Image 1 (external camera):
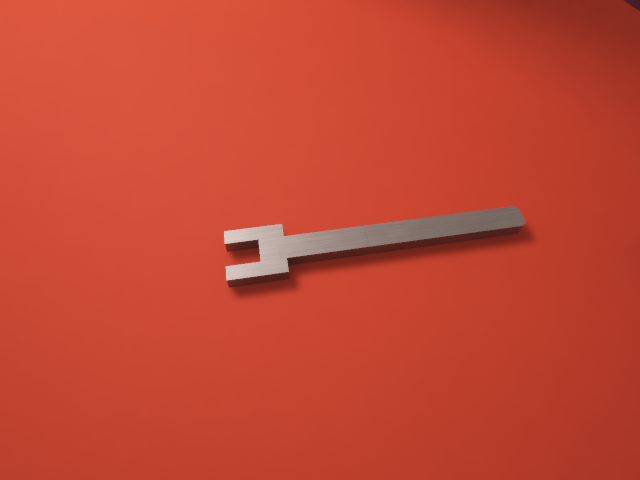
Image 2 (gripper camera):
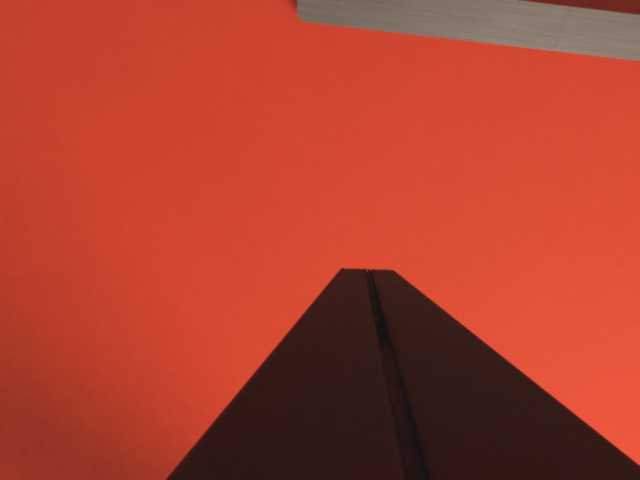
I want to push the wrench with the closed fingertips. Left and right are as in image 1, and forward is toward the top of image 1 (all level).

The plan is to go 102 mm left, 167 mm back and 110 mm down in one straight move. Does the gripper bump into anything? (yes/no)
no
